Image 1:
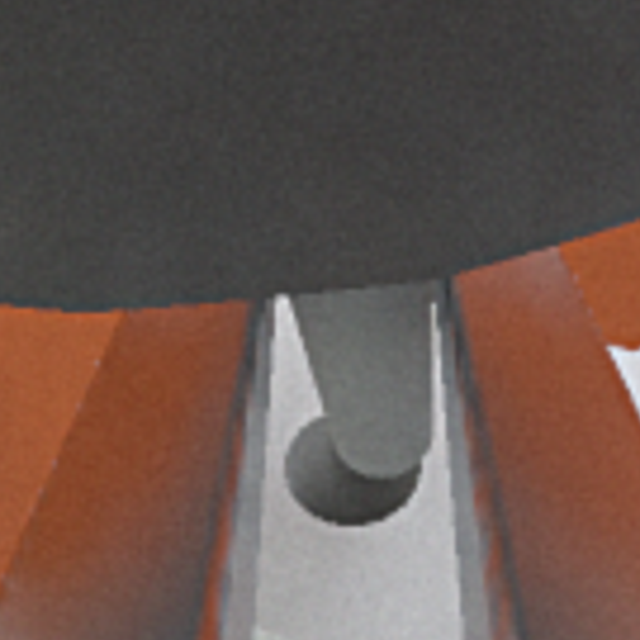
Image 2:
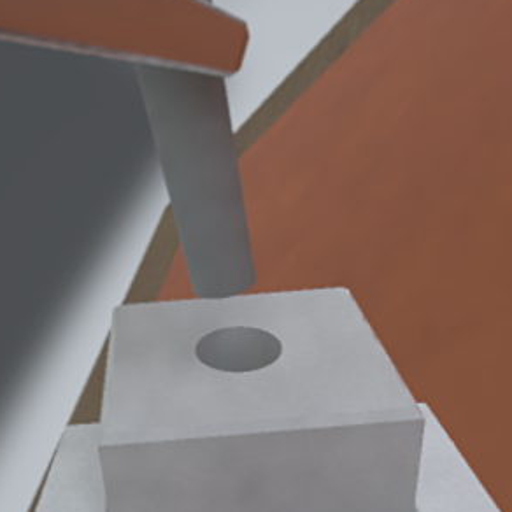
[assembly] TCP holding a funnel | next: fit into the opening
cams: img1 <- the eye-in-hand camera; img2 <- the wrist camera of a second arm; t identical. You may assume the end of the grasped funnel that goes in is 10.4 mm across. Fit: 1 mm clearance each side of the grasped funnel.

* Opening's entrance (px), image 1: (352, 466)
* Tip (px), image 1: (382, 430)
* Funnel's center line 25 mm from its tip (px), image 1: (361, 292)
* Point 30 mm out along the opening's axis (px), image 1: (349, 277)
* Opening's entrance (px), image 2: (238, 348)
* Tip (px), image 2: (224, 283)
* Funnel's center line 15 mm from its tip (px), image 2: (201, 173)
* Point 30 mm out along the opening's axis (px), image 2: (231, 138)
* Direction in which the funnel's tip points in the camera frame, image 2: [0.21, 0.88, 0.44]
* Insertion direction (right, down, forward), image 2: [0.06, 0.89, 0.45]
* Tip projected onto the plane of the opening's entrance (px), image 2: (227, 362)
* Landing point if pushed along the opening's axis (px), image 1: (381, 494)
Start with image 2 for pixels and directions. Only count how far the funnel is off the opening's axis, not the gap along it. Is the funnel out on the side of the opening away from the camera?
No
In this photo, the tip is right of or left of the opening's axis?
Left
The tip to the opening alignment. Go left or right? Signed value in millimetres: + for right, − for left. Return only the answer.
2
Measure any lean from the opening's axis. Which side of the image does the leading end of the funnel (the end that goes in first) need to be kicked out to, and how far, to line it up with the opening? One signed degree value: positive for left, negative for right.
8.4°
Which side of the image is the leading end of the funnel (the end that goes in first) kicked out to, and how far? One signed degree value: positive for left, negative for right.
-8.4°
